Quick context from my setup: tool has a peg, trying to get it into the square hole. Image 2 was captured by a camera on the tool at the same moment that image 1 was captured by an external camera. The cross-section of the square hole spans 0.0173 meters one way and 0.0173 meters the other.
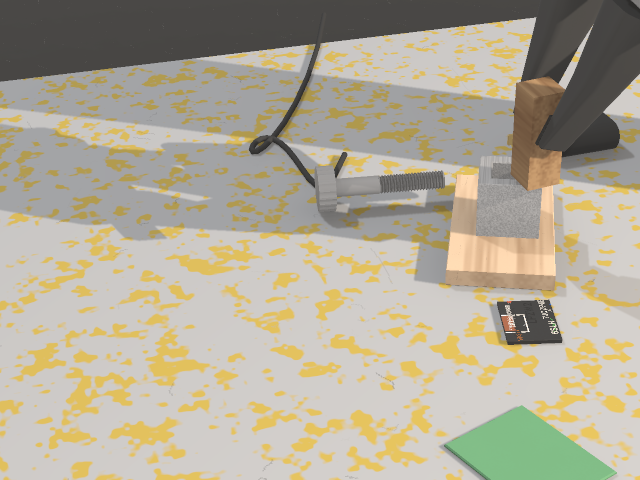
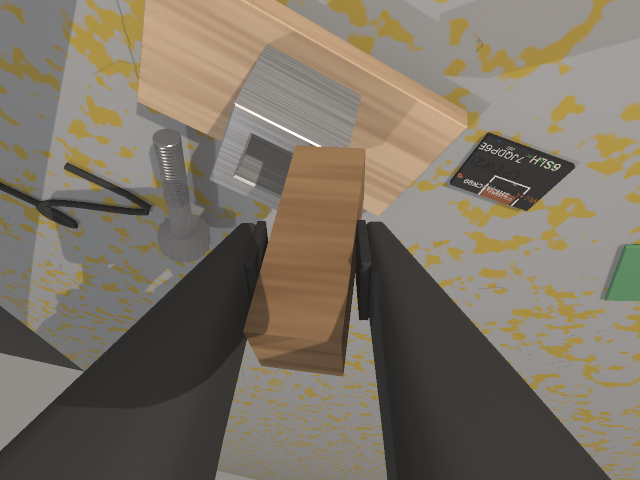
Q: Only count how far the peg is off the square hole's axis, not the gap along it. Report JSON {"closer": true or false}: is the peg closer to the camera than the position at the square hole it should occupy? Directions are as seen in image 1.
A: {"closer": true}

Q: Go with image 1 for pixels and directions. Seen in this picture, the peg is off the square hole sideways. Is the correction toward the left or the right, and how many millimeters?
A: Toward the left, 11.8 mm

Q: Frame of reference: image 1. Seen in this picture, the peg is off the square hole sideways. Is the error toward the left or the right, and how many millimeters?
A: Toward the right, 11.8 mm

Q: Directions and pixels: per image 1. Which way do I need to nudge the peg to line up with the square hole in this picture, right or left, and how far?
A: Left, 11.8 mm

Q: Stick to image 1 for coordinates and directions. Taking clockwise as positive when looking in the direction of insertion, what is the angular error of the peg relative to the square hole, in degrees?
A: -28.6°

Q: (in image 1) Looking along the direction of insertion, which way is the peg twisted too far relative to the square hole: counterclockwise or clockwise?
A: counterclockwise

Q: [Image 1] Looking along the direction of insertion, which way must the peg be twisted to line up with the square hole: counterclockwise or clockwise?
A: clockwise

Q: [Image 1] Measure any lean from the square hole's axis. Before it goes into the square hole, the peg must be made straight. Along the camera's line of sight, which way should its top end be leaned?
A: Away from the camera

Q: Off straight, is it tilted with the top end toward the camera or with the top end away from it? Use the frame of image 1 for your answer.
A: Top toward
